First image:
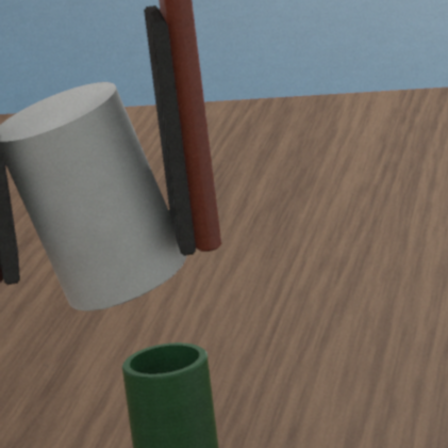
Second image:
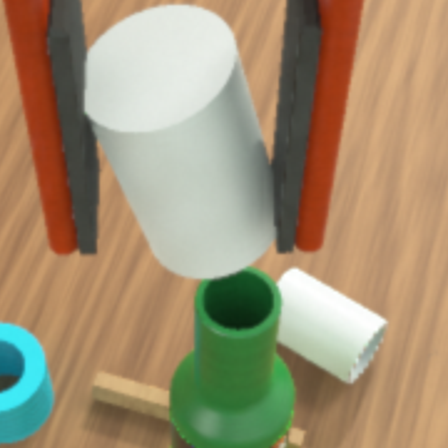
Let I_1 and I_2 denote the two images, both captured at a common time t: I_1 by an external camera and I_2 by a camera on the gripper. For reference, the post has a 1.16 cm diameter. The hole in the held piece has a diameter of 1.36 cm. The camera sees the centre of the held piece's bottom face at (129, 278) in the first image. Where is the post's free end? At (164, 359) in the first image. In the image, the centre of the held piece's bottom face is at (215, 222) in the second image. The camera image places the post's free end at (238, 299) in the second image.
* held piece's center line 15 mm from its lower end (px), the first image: (86, 182)
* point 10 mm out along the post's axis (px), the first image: (155, 291)
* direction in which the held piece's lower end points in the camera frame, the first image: [0.31, 0.90, 0.31]
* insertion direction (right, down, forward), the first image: [0.07, 0.97, 0.25]
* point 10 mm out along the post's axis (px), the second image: (241, 253)
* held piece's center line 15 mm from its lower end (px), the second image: (182, 139)
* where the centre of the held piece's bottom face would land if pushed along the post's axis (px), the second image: (213, 274)
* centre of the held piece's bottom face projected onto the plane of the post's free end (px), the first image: (138, 352)

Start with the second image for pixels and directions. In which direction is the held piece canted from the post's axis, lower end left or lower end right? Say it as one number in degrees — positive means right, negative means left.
+15

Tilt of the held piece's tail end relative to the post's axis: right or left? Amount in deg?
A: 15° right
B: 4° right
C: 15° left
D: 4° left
C

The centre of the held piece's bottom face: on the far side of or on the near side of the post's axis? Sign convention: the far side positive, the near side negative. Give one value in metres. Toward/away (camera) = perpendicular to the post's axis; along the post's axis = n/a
+0.0038

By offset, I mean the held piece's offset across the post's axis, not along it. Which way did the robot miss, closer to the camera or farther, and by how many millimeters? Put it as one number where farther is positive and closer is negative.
+3.8 mm

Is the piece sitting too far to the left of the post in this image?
Yes

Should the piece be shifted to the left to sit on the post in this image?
No

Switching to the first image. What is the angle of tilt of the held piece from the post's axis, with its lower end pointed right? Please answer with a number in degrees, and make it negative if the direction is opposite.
+15

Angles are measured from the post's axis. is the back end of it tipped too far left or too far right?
left
